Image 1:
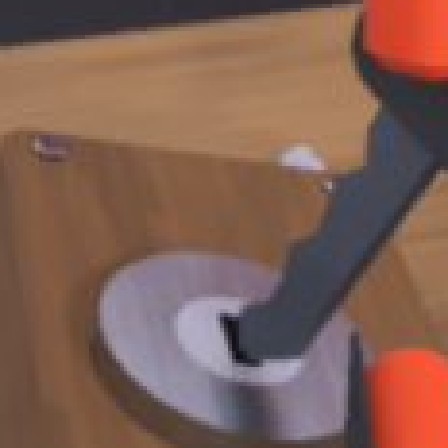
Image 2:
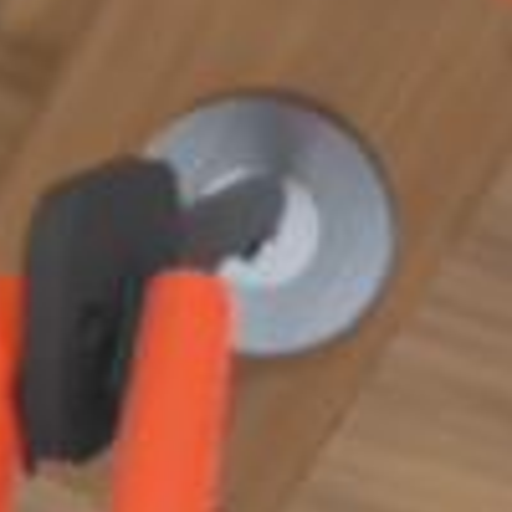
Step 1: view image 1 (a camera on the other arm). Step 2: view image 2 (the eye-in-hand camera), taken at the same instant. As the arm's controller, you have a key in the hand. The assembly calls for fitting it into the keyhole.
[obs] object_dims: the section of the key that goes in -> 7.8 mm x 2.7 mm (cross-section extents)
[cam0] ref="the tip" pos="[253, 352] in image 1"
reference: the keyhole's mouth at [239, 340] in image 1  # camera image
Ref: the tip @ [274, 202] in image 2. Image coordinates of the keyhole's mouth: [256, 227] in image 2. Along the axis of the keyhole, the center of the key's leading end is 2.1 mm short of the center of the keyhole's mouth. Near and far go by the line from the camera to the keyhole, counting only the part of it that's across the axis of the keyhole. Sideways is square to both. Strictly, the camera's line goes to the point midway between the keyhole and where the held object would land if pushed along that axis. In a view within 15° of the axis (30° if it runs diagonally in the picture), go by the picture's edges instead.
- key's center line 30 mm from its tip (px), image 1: [418, 125]
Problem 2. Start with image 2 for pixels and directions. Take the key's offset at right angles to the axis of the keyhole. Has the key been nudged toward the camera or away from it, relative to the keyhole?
Toward it
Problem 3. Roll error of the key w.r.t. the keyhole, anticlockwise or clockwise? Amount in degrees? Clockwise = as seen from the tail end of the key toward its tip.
anticlockwise, 30 deg
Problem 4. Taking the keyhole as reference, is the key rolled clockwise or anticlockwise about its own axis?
anticlockwise
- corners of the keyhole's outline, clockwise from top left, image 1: [216, 312], [246, 316], [263, 368], [232, 365]
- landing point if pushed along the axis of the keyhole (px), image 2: [277, 195]
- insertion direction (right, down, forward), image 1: [-0.26, 0.88, 0.40]
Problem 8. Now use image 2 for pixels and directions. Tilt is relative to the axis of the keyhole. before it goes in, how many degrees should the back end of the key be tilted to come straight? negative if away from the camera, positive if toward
-5°
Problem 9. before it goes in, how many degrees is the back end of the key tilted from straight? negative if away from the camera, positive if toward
+5°
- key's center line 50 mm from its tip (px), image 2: [51, 334]
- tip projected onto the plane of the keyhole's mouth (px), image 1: [248, 368]
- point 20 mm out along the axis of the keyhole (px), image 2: [221, 309]
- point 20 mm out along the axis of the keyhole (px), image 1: [296, 178]
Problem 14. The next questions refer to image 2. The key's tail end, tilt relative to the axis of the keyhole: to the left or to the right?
left
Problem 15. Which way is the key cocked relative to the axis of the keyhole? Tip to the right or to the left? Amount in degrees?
right, 14 deg
